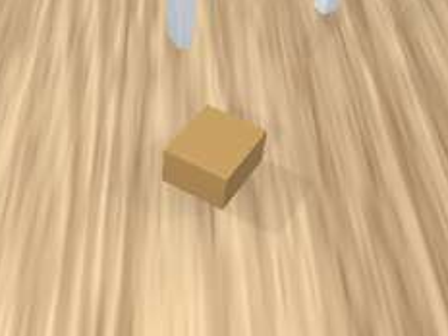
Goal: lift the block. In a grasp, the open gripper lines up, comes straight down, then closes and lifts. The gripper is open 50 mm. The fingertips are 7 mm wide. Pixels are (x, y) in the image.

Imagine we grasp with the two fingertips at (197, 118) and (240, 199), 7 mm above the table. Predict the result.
It's held firmly, and lifts cleanly.
